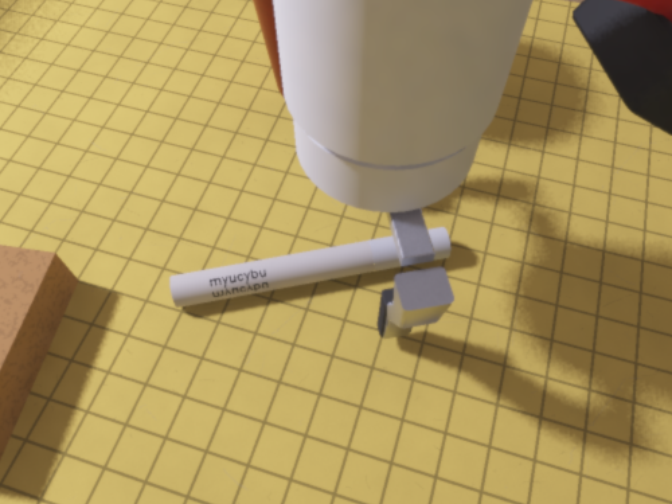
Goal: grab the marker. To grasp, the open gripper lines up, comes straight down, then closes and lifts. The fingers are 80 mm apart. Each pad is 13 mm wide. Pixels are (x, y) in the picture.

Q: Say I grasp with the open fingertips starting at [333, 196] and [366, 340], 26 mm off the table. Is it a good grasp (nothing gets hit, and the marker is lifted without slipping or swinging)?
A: No
